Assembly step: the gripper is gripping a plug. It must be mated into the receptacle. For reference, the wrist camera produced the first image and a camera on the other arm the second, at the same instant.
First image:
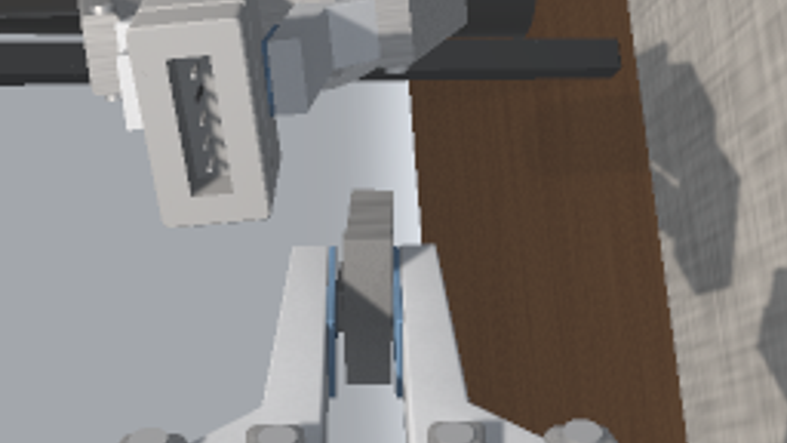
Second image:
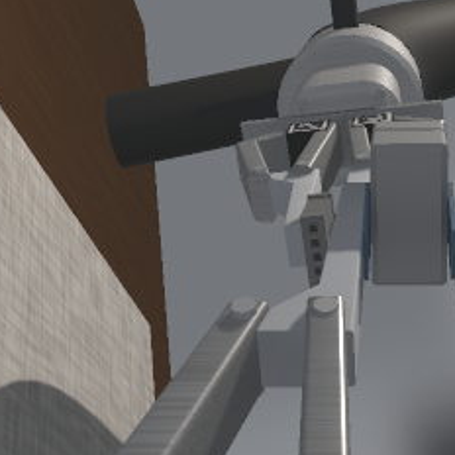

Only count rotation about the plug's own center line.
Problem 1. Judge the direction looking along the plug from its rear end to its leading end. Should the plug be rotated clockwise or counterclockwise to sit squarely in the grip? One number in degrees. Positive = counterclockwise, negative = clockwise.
0
